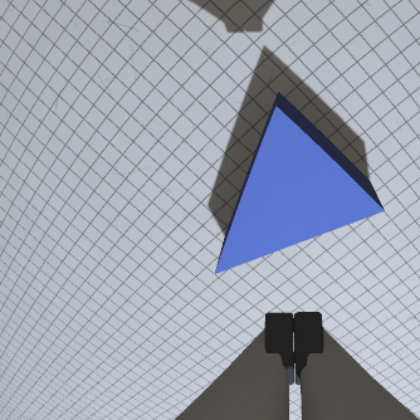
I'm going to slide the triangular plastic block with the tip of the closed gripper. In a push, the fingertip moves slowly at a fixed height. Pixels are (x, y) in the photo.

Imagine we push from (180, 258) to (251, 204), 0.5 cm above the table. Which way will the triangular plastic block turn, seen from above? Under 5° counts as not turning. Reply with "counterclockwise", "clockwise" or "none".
counterclockwise
